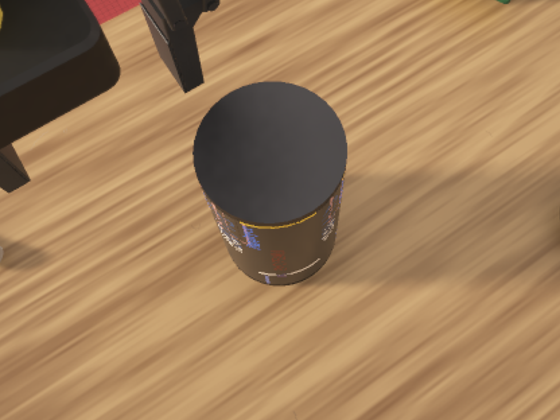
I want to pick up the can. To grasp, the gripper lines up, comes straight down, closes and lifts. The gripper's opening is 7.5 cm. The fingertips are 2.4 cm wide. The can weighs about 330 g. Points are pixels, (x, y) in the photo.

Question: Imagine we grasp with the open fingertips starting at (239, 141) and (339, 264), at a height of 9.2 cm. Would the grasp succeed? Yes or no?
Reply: No
